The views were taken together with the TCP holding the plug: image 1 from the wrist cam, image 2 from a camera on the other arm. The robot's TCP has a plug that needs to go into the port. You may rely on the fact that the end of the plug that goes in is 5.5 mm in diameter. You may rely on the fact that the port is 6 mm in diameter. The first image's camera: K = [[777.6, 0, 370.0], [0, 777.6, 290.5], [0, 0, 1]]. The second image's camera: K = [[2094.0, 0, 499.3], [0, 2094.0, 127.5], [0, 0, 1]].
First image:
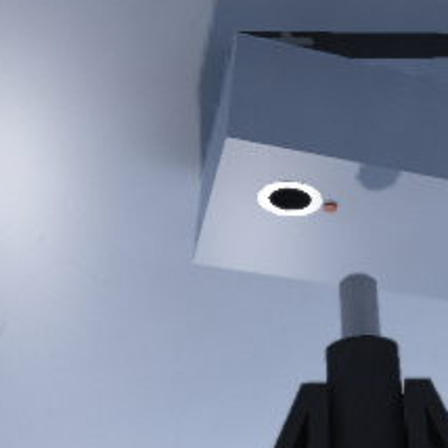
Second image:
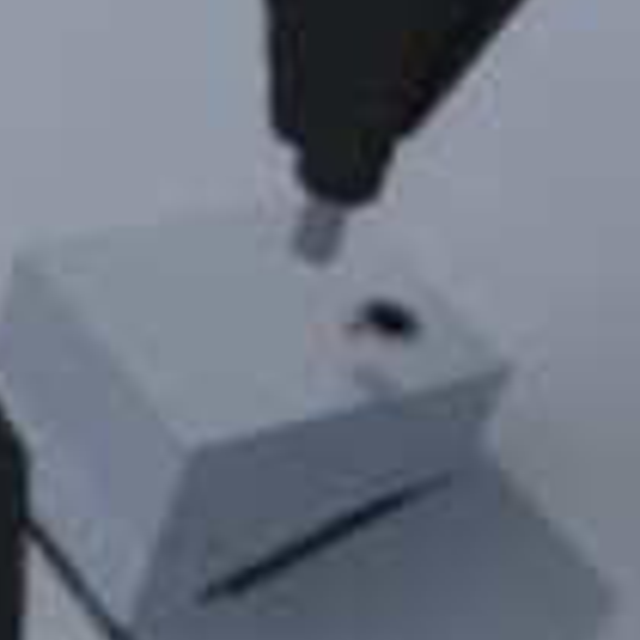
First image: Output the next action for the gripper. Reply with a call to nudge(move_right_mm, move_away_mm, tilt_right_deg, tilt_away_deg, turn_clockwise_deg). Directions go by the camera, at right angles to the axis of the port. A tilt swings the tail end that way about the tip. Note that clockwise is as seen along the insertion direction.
nudge(-9.9, -8.0, -4, 1, 0)
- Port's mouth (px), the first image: (290, 199)
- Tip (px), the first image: (357, 278)
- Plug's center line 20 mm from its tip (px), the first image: (366, 412)
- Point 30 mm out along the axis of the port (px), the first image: (278, 407)
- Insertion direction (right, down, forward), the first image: [0.00, -0.90, 0.43]
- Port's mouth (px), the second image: (389, 320)
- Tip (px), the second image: (310, 254)
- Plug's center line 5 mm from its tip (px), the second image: (322, 220)
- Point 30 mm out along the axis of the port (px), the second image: (475, 112)
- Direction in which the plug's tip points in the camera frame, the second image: [-0.32, 0.79, 0.52]
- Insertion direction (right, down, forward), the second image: [-0.35, 0.82, 0.46]
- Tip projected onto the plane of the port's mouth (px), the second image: (289, 309)
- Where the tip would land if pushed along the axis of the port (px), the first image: (358, 230)
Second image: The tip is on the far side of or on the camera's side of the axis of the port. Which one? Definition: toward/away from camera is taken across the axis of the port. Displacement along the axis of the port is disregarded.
Camera's side
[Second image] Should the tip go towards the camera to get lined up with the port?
No
